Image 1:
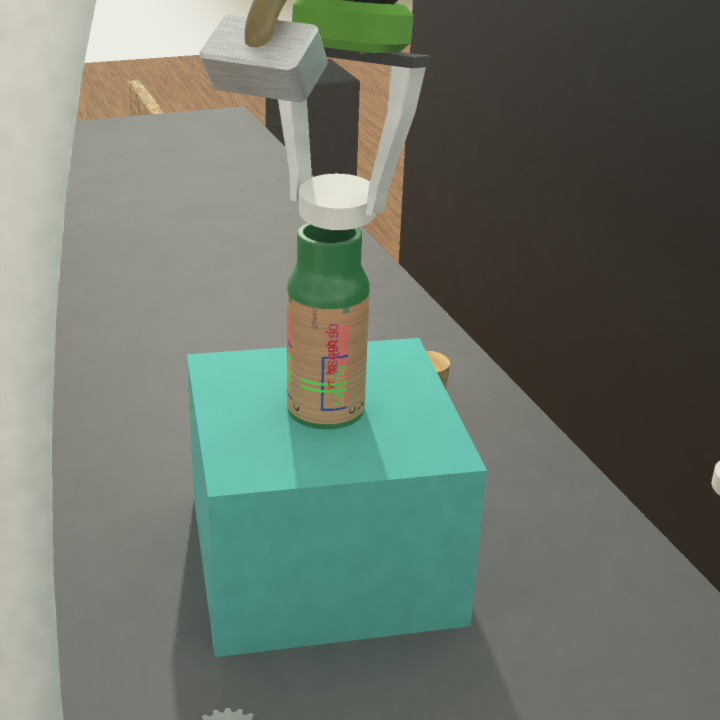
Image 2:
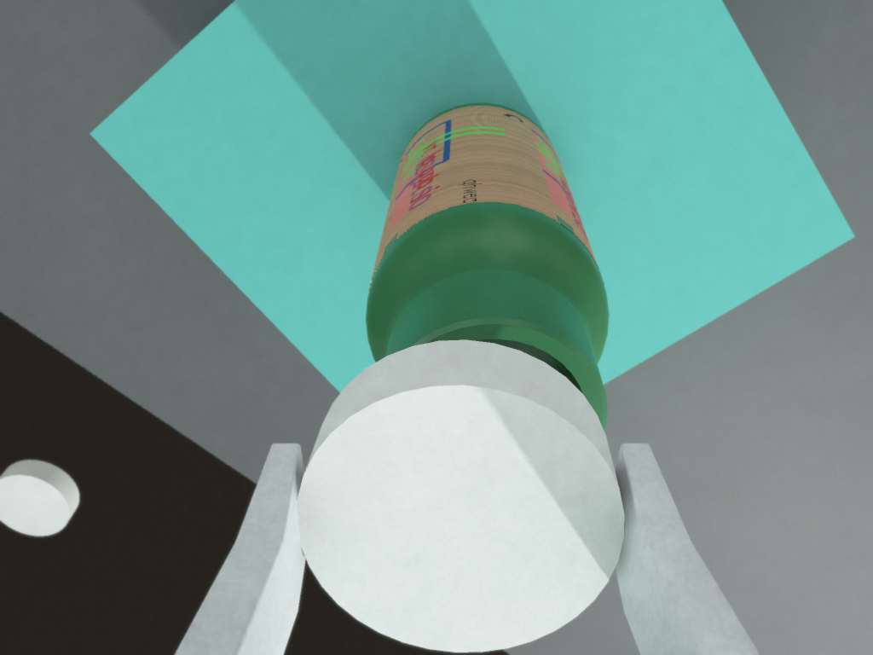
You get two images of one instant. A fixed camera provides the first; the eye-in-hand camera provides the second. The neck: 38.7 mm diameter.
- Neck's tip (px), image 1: (329, 231)
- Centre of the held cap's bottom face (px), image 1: (337, 212)
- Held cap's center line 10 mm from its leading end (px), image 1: (337, 196)
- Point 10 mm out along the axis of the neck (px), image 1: (329, 216)
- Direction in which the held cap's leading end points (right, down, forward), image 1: [-0.03, 0.82, 0.57]
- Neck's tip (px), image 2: (491, 421)
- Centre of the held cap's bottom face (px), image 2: (461, 472)
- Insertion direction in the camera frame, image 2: [0.03, -0.48, 0.88]
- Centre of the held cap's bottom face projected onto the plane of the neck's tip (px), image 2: (461, 420)
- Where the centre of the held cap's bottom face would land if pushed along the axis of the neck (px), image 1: (337, 233)

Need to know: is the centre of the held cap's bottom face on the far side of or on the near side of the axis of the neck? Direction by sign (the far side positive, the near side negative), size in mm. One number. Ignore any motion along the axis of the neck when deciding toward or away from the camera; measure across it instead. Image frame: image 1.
-2.4

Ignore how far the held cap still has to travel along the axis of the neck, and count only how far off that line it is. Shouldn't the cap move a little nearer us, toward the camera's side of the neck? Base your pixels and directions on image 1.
No

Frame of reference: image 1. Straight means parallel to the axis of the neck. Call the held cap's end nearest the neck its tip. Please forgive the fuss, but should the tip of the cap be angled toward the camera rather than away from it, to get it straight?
Yes

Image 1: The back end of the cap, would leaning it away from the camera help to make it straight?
Yes

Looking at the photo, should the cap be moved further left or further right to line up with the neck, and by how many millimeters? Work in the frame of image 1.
Further left, 4.5 mm

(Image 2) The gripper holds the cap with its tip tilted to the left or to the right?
The tip is tilted to the right.

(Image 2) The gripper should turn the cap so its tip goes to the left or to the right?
So the tip goes to the left.

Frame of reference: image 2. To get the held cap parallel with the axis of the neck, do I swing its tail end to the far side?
Yes

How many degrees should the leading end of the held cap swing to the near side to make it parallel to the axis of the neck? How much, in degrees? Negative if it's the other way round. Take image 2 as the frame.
4
